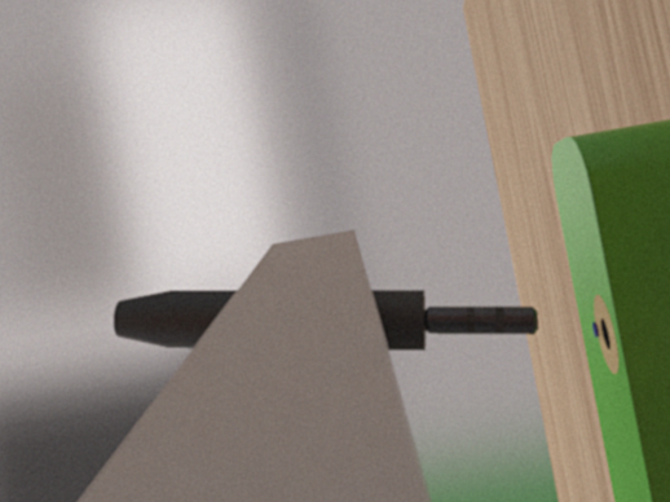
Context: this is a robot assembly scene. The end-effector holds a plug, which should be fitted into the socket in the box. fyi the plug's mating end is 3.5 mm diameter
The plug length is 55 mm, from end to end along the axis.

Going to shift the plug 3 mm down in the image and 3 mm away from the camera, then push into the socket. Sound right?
No. Swing the plug's rear end 9° down in the image and 3° toward the camera, pivoting on its tip. Then make that move, and guide it straight in.
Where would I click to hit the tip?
x=537, y=320
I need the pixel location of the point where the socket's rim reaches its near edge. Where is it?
x=609, y=333
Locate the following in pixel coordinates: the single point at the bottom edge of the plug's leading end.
x=538, y=330
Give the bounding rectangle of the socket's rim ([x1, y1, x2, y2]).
[601, 318, 610, 349]
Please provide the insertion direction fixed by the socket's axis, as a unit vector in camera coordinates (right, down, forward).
[0.98, -0.17, -0.07]
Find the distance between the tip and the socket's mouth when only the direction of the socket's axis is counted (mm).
8 mm
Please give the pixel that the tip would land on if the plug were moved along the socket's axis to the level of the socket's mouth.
x=605, y=309
